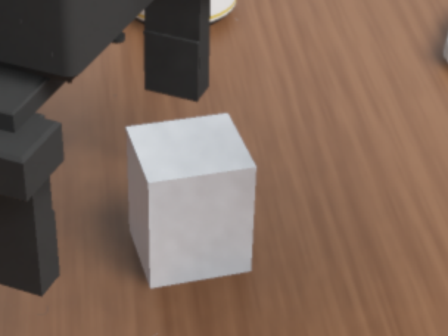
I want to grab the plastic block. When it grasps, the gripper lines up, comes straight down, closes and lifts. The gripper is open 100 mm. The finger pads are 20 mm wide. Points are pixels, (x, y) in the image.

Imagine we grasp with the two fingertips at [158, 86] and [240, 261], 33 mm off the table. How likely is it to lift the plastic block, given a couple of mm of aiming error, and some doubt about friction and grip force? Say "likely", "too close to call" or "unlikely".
likely
